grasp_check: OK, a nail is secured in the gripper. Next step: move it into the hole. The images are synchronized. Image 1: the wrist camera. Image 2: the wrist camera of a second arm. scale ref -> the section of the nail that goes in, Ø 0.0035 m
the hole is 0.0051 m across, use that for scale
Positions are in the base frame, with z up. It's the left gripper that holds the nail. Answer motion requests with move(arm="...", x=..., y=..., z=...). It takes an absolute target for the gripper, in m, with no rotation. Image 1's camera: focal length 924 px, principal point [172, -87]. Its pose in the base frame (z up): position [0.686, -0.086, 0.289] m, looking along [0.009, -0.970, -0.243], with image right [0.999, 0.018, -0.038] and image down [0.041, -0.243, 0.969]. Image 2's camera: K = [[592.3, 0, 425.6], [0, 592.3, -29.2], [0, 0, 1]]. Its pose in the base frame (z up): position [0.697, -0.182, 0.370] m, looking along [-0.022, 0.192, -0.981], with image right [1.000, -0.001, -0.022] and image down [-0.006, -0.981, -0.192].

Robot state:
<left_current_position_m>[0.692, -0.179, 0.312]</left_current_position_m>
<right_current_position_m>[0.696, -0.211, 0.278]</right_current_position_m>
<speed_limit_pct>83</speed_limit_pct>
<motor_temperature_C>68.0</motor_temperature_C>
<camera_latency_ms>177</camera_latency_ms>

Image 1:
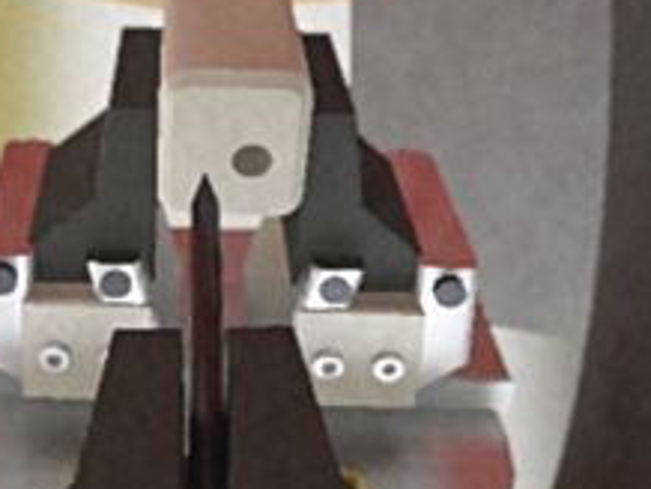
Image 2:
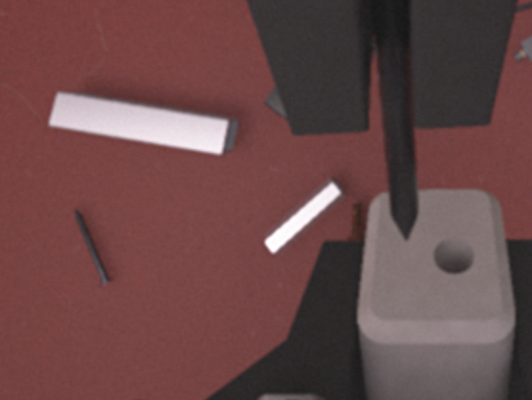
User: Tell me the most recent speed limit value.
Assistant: 83%
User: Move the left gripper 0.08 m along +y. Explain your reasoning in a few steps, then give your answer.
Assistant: Now at [0.692, -0.179, 0.312]
Move by [0.000, 0.080, 0.000]
x: 0.692 + 0.000 = 0.692
y: -0.179 + 0.080 = -0.099
z: 0.312 + 0.000 = 0.312
Answer: move(arm="left", x=0.692, y=-0.099, z=0.312)
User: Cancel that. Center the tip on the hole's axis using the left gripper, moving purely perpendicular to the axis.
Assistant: move(arm="left", x=0.698, y=-0.179, z=0.312)
